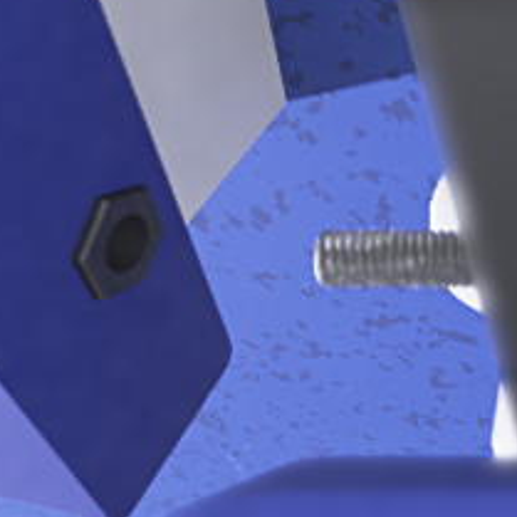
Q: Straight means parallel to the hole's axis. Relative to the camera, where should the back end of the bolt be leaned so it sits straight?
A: Away from the camera
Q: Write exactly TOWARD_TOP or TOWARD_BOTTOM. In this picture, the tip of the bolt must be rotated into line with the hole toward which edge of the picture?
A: TOWARD_TOP
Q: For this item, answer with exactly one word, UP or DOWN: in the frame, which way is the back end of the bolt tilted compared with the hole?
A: UP
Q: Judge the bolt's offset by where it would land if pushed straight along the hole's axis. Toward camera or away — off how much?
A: 6.7 mm toward the camera.
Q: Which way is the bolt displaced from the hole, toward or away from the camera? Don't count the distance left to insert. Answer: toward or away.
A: toward
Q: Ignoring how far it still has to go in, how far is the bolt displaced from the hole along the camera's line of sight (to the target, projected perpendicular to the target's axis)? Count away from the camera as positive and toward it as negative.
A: -6.7 mm
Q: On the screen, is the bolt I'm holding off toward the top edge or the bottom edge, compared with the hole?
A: top
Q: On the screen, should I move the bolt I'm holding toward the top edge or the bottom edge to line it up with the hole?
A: bottom
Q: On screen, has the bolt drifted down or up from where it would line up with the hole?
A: Up
